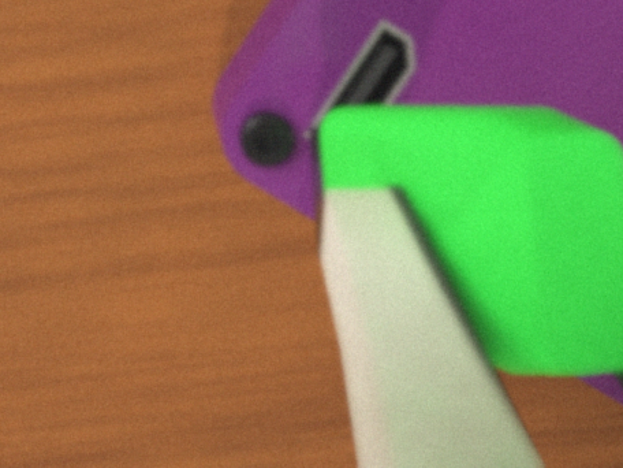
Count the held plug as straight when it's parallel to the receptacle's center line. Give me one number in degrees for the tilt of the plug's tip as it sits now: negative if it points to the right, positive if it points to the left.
+9.9°
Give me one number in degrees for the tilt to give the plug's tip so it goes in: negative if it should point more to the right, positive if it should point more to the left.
-9.9°
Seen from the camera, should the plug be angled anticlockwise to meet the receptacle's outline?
No
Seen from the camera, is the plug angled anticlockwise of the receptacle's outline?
Yes
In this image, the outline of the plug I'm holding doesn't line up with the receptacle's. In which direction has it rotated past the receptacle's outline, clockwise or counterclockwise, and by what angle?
Counterclockwise, 32.8°.
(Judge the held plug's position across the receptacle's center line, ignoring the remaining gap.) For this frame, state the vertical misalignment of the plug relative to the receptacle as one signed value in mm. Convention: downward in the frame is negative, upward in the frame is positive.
-10 mm
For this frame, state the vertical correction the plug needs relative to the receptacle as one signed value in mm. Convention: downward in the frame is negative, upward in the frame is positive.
+10 mm
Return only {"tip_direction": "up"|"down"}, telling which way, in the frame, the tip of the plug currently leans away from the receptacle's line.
{"tip_direction": "down"}
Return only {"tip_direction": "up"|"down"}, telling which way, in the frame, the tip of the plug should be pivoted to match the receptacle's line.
{"tip_direction": "up"}
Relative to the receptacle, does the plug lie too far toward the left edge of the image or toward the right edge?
It lies too far toward the left edge.
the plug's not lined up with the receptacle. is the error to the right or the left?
to the left
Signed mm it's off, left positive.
4 mm
